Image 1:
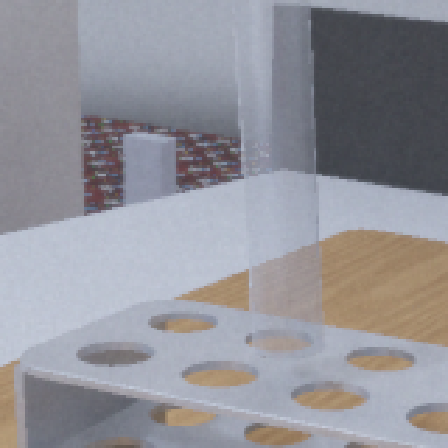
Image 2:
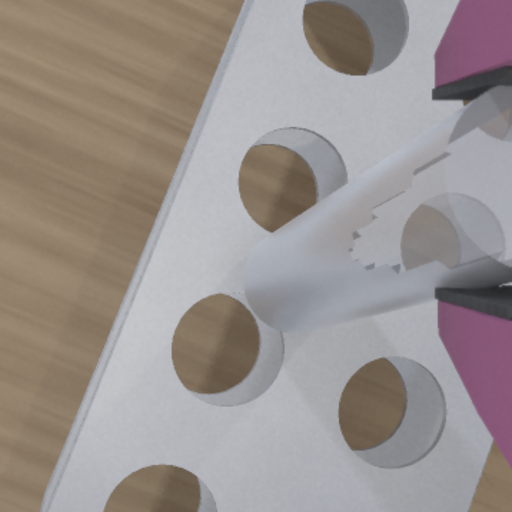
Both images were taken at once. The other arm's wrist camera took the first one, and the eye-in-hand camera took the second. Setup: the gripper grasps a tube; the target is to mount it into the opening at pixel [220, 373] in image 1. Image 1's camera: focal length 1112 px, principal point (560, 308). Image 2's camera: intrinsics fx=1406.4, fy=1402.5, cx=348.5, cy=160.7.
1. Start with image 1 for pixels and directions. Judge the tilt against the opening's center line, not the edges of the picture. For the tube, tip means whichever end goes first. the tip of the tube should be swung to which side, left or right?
left
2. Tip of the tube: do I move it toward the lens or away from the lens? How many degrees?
Away from the lens, 2°
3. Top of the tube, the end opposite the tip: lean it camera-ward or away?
Camera-ward
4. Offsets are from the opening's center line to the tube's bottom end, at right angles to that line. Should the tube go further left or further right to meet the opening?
left
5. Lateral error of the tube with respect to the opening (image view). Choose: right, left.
Right
